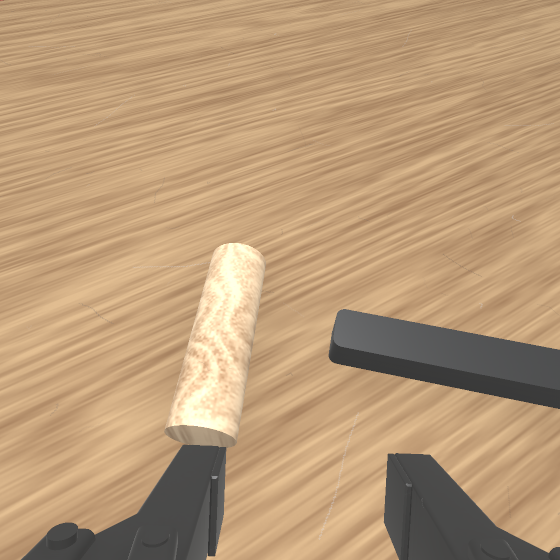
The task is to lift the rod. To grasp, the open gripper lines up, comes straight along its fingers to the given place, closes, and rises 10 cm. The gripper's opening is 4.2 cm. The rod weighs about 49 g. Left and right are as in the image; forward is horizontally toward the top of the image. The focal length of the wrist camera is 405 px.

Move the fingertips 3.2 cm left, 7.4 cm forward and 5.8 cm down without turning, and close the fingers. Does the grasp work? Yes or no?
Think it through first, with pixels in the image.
Open fingertips: (179, 339) and (266, 342)
Their height above the table: 2.5 cm
Way in: clear.
The fingers overlap it by 1.6 cm from their tips.
Width at the pads: 3.0 cm
Once gripped, the pads press on it about 15° from head-on.
Weight: about 49 g
Center of mass: (222, 336)
The pads can hold that.
Answer: Yes

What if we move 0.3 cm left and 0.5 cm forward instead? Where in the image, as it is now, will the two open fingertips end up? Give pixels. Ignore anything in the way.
(216, 459) and (371, 465)

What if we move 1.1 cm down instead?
(226, 489) and (374, 495)

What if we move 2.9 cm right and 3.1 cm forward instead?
(325, 372) and (460, 377)

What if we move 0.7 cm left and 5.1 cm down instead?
(215, 510) and (331, 515)

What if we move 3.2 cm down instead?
(232, 502) and (361, 507)

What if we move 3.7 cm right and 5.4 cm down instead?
(335, 512) and (449, 517)

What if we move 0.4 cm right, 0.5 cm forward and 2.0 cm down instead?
(244, 476) and (379, 481)

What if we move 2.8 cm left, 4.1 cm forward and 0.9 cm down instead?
(154, 354) and (279, 359)
